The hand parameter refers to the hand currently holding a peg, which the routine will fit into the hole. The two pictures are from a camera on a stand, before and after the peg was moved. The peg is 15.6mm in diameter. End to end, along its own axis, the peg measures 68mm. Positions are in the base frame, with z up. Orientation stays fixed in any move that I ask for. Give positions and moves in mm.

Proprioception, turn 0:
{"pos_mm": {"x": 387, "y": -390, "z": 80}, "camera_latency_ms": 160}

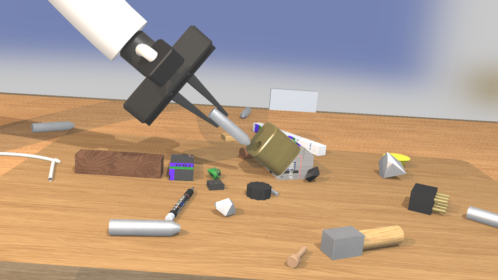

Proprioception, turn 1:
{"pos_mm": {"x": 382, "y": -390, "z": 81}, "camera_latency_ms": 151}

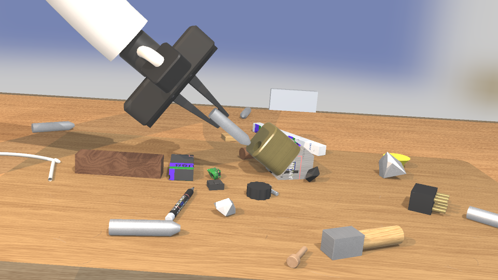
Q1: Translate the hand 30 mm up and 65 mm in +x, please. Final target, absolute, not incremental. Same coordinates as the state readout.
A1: {"x": 447, "y": -390, "z": 111}
